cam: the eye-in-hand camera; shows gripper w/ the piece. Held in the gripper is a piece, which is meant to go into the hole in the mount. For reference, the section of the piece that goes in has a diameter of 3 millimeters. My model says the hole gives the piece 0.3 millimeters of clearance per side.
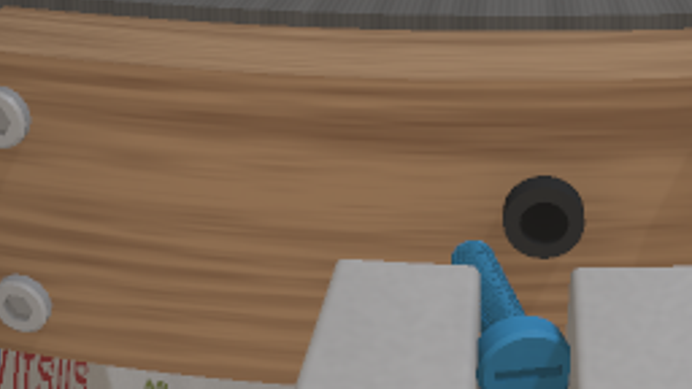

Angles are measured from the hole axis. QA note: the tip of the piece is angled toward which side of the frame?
Left

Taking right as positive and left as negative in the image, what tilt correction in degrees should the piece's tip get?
13°

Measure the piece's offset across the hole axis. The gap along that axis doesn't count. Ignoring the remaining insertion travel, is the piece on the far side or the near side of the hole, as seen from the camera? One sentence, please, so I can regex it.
It is on the near side.

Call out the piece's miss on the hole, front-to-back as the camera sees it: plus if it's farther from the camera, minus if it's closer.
-1.4 mm

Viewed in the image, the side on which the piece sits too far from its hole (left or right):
Left

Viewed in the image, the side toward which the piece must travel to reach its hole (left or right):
Right

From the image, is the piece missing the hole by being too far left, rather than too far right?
Yes
